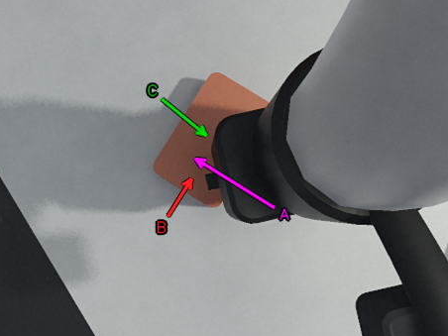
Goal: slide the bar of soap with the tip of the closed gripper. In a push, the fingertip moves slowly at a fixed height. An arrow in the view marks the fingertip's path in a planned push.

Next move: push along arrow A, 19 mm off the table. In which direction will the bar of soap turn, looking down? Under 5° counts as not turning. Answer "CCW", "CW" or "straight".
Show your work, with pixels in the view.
The push goes from [273, 207] to [196, 159].
In the view, it goes mostly left.
The center of mass is at [214, 141].
The push's line passes below the center of mass.
Pushing left, below the center of mass, turns it clockwise.
Answer: CW
